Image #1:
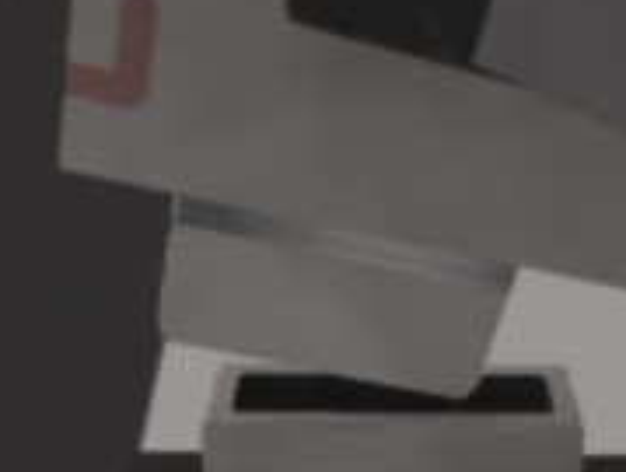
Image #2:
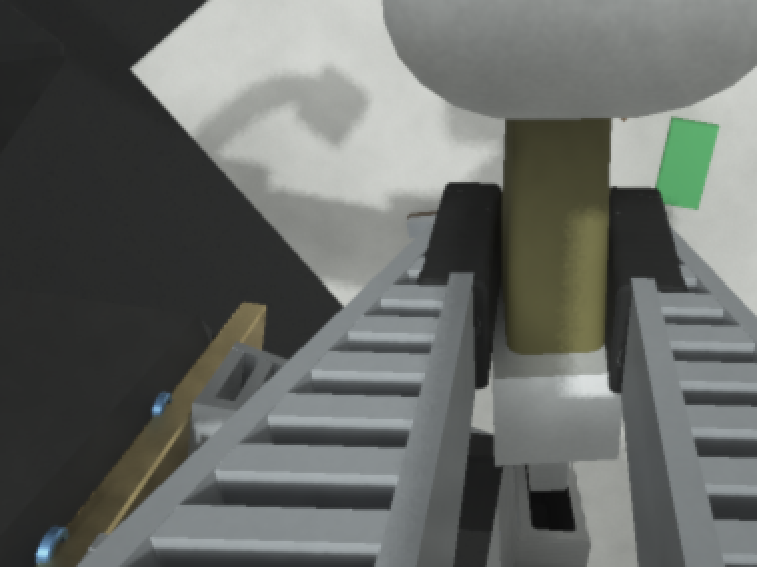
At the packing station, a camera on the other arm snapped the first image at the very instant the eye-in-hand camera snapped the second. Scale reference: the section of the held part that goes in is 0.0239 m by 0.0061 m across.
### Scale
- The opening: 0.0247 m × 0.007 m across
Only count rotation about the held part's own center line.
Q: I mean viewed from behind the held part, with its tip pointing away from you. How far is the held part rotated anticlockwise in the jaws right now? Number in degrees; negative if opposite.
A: 6
